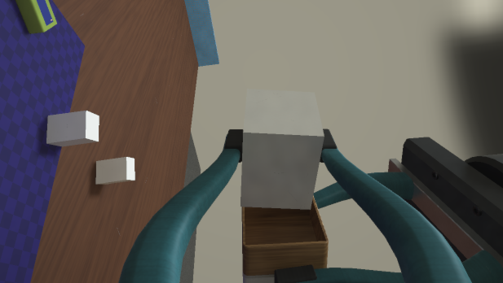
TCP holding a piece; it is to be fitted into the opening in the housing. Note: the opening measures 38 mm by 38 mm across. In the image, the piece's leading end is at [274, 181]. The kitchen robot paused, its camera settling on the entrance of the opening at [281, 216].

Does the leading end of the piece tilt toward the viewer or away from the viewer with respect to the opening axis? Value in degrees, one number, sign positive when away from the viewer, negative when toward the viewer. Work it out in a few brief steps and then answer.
If it were straight, the piece would be seen about 58° from end-on
It's seen about 43° from end-on
Its rear end leans 58 - 43 = 15° toward the viewer, so its leading end points away from the viewer
Answer: 15
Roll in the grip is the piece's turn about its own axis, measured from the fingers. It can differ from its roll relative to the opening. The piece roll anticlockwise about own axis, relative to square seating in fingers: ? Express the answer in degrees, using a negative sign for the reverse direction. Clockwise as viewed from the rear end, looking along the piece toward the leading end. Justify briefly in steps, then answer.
Across its leading end, its midline runs from [242, 179] to [306, 182]
Square in the fingers, that would run from [242, 179] to [306, 182]
So it's rolled about 0°
Answer: 0
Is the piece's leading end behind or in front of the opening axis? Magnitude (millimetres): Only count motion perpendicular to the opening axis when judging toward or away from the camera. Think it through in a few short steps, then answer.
Leading end at [274, 181], opening at [281, 216]
Gap along the axis ≈ 16.1 mm
Pushed straight in, it lands at [274, 207]
Its miss has a component of 8.4 px away from the viewer
Scale that way ≈ 1.22 px/mm
Offset = 8.4 / 1.22 = 6.9 mm
Answer: behind, 6.9 mm
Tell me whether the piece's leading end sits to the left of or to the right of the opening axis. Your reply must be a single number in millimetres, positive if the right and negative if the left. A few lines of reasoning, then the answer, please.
Leading end at [274, 181], opening at [281, 216]
Gap along the axis ≈ 16.1 mm
Pushed straight in, it lands at [274, 207]
Its miss has a component of 6.9 px to the left
Scale that way ≈ 1.89 px/mm
Offset = 6.9 / 1.89 = 3.7 mm
Answer: -3.7
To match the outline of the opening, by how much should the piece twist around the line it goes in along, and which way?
Anticlockwise, 4°.
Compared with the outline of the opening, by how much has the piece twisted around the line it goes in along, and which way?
Clockwise, 4°.
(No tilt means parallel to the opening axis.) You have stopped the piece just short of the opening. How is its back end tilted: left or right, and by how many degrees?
Right, 4°
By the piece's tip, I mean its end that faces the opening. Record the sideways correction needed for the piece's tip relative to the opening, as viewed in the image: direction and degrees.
Right, 4°
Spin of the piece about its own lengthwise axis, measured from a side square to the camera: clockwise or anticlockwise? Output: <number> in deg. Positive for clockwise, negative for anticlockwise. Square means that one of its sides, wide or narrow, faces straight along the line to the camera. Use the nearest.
-6
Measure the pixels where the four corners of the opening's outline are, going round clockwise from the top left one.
[244, 195], [310, 192], [326, 240], [245, 245]
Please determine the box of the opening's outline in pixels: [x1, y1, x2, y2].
[244, 192, 326, 245]
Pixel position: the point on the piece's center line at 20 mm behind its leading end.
[277, 152]
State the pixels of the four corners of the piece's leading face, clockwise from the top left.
[244, 156], [303, 159], [310, 209], [240, 206]
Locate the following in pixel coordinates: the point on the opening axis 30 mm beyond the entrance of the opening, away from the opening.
[282, 164]
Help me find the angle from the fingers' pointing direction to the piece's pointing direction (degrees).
75 degrees
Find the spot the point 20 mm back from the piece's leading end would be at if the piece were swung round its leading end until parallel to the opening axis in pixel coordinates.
[275, 146]
